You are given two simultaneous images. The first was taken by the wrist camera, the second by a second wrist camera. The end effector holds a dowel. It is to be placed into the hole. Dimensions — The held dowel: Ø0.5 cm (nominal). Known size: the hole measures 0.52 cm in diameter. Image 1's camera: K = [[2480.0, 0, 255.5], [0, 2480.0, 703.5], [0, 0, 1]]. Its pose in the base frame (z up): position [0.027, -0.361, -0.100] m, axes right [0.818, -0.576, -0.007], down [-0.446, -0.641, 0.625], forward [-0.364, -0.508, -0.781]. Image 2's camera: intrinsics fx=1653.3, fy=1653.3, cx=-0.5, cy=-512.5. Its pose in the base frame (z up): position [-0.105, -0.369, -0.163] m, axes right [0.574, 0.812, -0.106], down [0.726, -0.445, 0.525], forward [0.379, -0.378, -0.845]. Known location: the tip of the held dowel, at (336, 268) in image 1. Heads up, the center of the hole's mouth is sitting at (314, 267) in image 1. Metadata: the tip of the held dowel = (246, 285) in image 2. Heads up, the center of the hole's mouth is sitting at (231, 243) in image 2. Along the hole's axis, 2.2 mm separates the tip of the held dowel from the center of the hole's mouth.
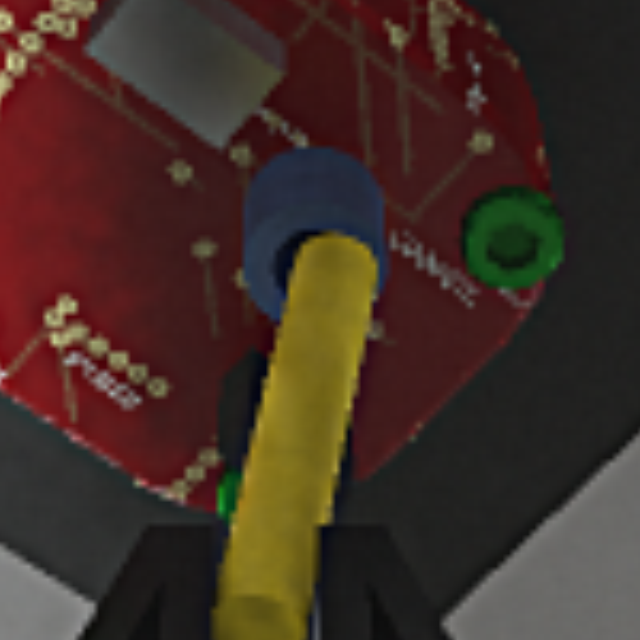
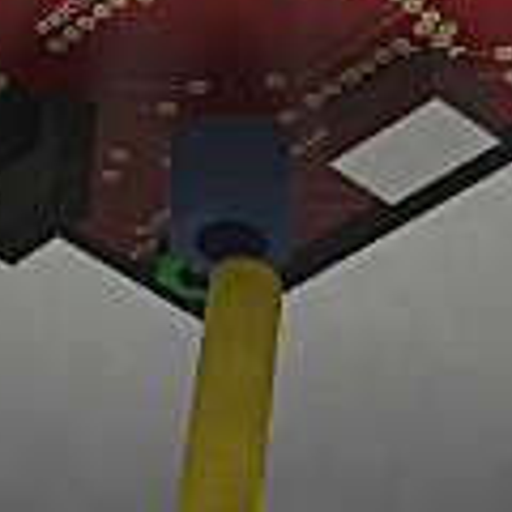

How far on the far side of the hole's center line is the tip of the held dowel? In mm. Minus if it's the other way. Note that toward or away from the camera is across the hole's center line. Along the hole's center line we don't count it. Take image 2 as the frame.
1.3

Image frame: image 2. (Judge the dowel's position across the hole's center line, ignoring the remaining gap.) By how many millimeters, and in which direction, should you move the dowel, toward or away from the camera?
1.3 mm toward the camera

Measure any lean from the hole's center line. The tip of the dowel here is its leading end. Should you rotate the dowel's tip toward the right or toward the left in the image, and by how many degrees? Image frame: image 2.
Toward the left, 7°

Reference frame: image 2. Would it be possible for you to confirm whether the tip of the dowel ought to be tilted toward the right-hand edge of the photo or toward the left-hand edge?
It ought to be tilted toward the left-hand edge.

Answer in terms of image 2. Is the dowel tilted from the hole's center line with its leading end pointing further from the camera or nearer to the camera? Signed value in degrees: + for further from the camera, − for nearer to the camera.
9

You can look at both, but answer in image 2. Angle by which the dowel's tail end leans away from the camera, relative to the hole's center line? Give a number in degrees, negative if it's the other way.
-9
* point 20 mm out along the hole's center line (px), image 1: (319, 447)
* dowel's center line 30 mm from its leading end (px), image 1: (258, 618)
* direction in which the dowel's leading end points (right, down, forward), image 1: [0.16, -0.72, 0.68]
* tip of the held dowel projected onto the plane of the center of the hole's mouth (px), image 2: (246, 255)
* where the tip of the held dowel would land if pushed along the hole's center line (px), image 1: (335, 251)
